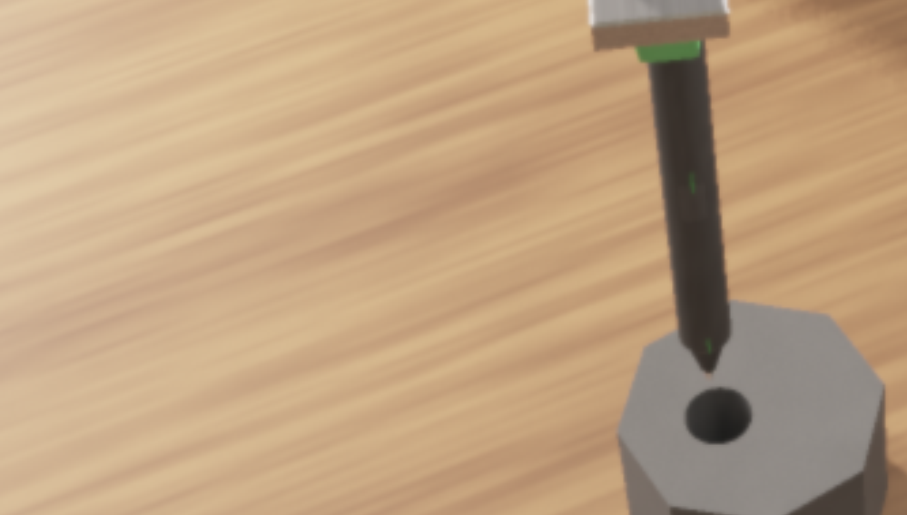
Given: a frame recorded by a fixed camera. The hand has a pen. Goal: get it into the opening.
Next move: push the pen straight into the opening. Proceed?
Yes. It's lined up and straight, so push it straight in.
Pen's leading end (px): (709, 378)
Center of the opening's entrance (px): (718, 415)
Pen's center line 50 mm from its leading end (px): (693, 221)
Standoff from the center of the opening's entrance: 13 mm
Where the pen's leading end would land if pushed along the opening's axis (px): (713, 416)
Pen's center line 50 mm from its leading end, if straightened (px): (692, 220)
